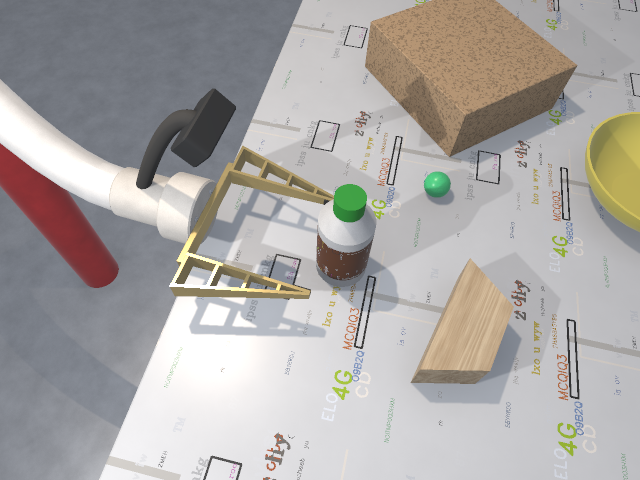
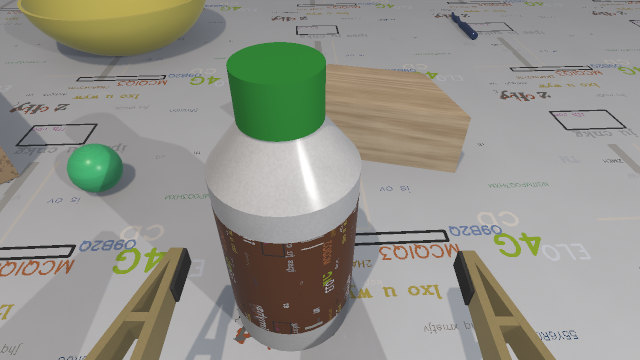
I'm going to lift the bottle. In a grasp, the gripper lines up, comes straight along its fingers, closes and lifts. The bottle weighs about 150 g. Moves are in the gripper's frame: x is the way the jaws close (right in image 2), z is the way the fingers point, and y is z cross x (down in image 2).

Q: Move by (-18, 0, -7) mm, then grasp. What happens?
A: A finger catches its edge, and pushes it aside.

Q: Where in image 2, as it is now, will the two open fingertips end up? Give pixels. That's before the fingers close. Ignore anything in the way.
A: (134, 270) and (409, 273)
